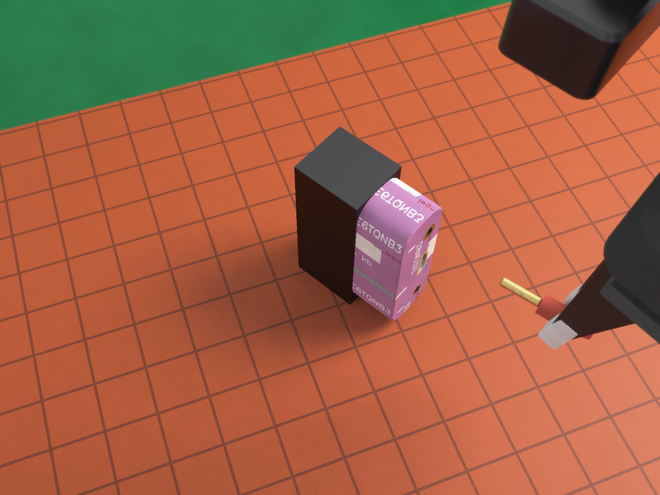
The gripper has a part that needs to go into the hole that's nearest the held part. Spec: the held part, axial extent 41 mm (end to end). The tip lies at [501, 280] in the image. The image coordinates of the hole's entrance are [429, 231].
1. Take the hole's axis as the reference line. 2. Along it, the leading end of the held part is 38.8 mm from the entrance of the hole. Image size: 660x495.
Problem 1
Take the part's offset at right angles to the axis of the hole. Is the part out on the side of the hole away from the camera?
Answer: No

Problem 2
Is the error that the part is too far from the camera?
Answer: No

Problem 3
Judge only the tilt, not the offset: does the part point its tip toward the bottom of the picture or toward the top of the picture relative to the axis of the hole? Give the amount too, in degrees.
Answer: down, 4 deg

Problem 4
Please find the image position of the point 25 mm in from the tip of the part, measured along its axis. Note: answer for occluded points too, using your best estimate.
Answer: [556, 312]

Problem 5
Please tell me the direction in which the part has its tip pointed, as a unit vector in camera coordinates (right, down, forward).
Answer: [-0.82, -0.49, 0.30]

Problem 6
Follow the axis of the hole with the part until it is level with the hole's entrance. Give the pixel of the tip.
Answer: [425, 229]
